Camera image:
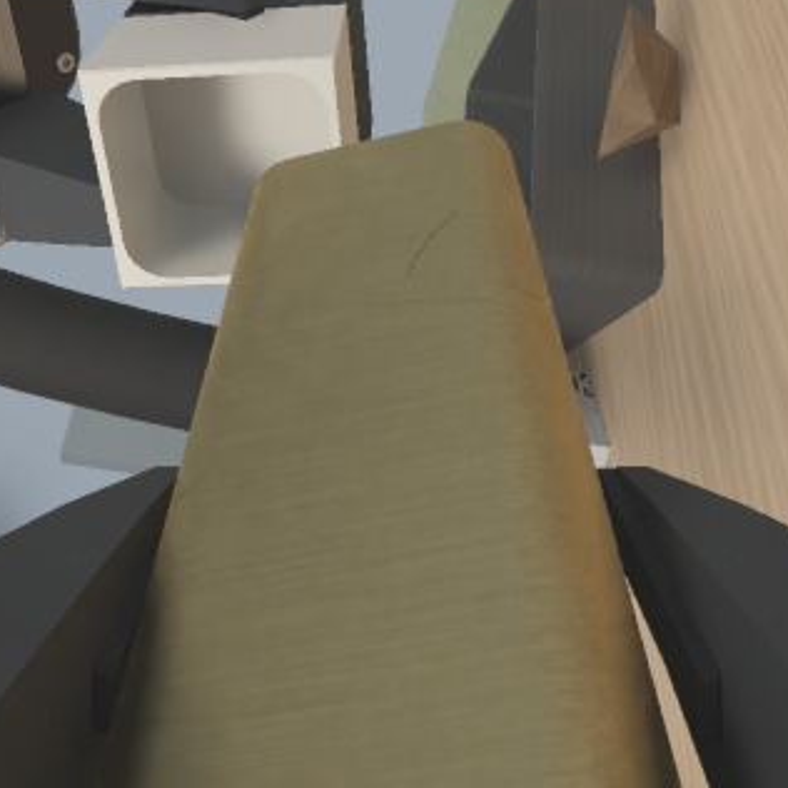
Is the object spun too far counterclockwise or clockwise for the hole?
Counterclockwise
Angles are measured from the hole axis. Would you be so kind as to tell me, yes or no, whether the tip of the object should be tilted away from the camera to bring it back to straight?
No
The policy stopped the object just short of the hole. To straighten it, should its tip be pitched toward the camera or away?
Its tip should be pitched toward the camera.
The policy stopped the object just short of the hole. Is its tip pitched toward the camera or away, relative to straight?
Its tip is pitched away from the camera.
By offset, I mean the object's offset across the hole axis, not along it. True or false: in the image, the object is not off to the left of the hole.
True
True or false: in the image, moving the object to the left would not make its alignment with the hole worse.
True
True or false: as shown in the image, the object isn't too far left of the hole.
True
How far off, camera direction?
6.7 mm too close to the camera.
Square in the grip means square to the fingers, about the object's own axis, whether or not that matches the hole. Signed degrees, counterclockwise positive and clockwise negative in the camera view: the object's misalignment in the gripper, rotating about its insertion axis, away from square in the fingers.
13.4°
